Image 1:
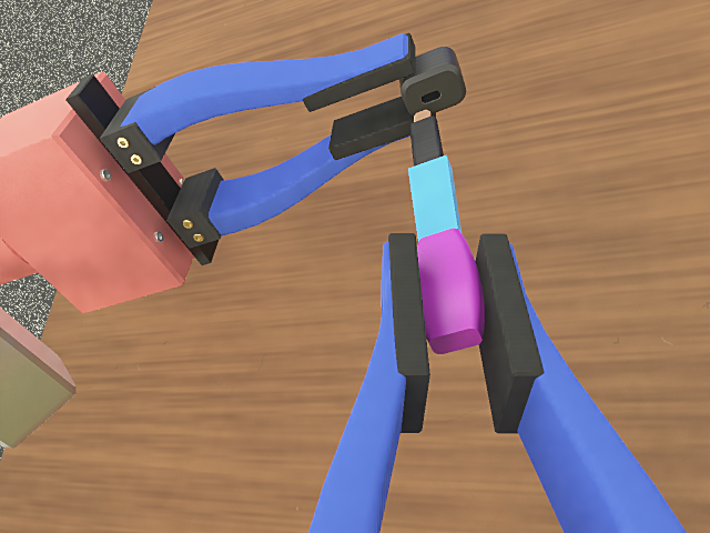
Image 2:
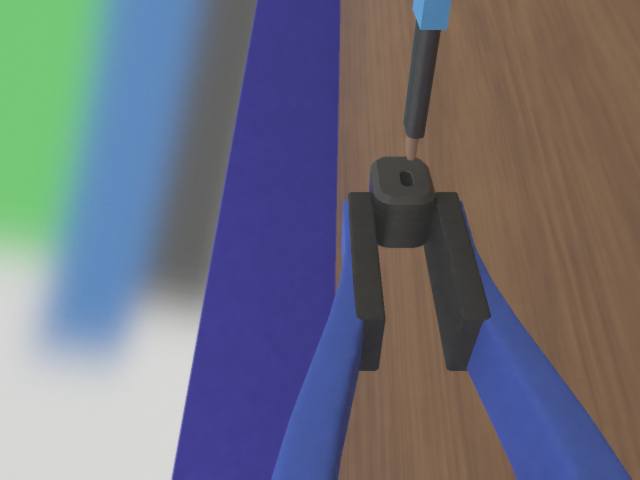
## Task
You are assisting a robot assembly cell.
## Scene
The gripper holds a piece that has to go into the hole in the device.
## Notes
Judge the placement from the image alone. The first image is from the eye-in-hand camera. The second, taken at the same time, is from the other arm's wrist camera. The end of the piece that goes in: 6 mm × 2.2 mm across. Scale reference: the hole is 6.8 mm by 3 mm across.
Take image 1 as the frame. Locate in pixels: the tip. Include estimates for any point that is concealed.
[421, 113]

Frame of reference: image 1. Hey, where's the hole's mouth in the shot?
[431, 97]

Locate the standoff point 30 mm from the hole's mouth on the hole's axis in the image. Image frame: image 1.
[439, 143]

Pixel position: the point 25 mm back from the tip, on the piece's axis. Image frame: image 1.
[427, 154]

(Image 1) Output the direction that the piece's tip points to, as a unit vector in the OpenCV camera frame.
[0.01, -0.68, 0.73]

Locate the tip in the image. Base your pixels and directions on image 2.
[409, 155]

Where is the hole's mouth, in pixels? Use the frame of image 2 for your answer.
[406, 178]

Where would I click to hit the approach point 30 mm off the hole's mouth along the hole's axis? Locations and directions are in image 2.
[420, 67]

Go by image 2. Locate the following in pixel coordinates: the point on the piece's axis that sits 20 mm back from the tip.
[420, 77]

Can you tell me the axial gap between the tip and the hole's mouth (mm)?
9.4

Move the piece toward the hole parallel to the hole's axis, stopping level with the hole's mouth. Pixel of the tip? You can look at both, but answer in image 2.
[405, 186]

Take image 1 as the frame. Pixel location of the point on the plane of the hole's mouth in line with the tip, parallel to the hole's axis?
[419, 99]

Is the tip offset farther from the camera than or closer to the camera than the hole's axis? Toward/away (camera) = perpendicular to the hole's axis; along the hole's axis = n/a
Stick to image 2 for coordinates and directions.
Closer

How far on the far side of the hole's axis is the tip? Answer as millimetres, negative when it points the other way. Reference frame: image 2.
-3.9

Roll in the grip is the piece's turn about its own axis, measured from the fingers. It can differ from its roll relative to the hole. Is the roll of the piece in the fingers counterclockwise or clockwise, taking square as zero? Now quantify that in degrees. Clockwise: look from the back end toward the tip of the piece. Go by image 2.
24° counterclockwise

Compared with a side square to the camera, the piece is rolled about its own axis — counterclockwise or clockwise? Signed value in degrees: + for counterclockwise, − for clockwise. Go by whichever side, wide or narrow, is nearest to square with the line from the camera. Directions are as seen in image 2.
11

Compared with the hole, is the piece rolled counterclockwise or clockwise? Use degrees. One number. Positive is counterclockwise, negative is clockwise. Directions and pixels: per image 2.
0
